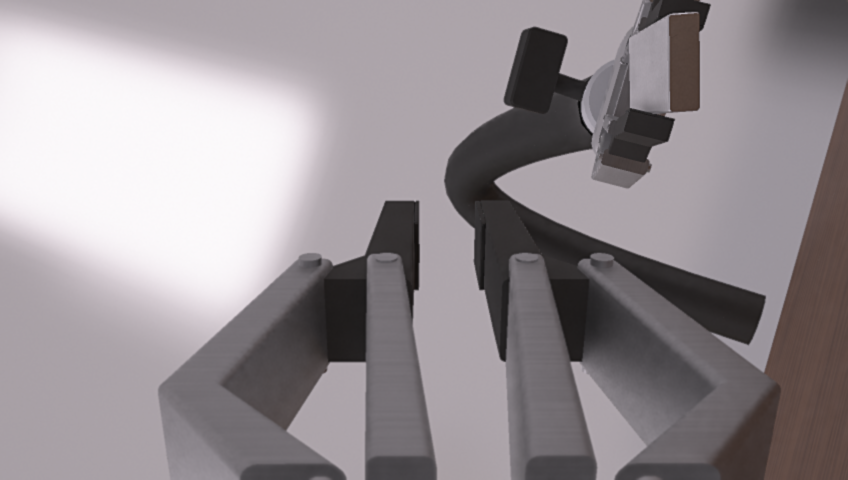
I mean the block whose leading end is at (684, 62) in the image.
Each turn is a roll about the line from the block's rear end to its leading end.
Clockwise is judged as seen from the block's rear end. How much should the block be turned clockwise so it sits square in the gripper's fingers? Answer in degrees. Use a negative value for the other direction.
-18
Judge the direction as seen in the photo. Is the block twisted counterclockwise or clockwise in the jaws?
counterclockwise
